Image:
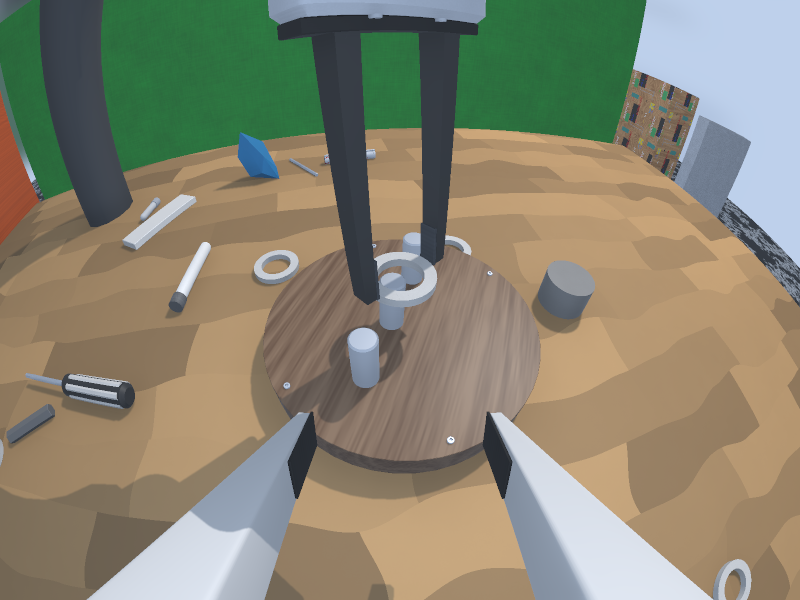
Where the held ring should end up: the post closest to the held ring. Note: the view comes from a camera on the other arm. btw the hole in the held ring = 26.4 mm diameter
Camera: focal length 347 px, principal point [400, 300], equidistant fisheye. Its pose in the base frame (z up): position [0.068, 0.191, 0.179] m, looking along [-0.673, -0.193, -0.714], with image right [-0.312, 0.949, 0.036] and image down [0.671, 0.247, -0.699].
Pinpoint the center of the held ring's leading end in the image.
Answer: [400, 281]

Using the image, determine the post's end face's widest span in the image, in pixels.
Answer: 24 px

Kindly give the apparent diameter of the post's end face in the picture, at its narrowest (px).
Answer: 16 px

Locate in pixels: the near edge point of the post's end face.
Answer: [392, 288]

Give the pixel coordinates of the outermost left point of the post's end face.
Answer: [380, 280]

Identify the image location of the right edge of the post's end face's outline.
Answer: [404, 280]

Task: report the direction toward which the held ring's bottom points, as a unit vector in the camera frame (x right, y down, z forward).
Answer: [-0.04, 0.70, 0.72]

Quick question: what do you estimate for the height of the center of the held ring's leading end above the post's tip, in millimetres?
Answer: 1.5 mm

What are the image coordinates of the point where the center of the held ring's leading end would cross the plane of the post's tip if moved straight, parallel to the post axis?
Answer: [400, 283]

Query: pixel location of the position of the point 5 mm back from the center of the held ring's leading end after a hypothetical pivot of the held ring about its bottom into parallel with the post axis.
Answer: [400, 274]

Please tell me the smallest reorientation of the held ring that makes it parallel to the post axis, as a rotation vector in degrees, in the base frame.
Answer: [0, 0, 0]

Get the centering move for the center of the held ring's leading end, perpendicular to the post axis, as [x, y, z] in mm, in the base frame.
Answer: [-0.7, -4.8, 0.0]

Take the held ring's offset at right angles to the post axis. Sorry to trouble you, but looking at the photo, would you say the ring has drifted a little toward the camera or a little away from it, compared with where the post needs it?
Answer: toward

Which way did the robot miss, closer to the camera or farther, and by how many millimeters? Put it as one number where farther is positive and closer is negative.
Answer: -2.1 mm

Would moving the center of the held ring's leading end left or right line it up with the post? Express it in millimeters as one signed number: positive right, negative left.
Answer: -4.3

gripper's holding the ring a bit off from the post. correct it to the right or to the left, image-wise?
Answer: to the left

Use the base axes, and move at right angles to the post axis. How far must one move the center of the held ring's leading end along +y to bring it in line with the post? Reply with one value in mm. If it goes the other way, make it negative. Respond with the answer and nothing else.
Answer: -4.8

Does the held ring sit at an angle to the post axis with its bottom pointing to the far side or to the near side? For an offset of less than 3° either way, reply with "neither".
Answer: neither

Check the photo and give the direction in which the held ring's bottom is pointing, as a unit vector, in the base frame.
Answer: [0.00, 0.00, -1.00]

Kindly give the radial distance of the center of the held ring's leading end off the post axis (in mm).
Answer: 4.8 mm
